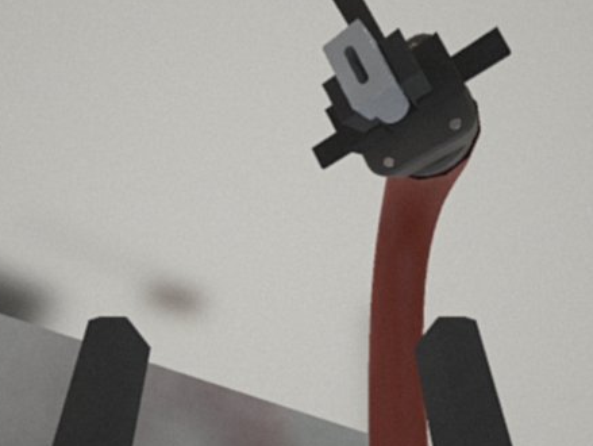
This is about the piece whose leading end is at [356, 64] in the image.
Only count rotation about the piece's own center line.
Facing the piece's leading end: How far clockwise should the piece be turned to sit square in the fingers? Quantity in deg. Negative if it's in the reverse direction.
0
